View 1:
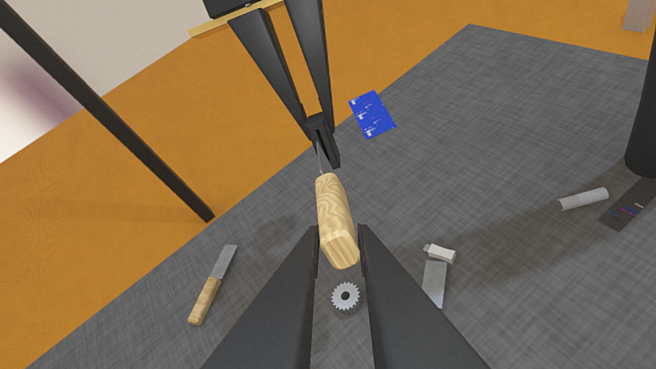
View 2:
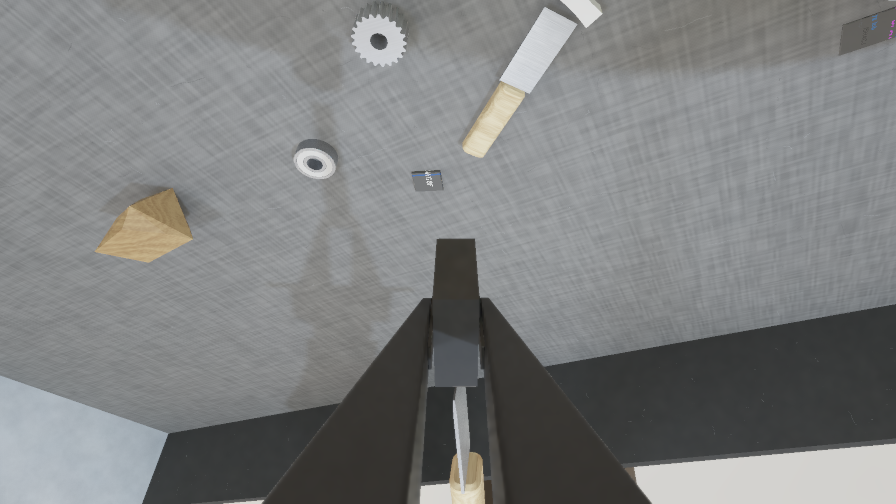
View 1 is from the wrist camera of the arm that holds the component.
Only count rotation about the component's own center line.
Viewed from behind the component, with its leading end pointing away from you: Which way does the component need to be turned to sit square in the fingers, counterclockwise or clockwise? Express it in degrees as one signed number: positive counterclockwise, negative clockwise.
-25

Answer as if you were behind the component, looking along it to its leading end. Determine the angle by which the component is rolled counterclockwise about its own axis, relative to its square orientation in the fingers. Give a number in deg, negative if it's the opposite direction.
25

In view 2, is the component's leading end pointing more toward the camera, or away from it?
Toward

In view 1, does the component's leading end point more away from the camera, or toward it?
Away

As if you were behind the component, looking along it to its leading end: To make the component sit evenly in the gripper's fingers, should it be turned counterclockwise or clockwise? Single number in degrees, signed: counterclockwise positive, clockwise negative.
-25
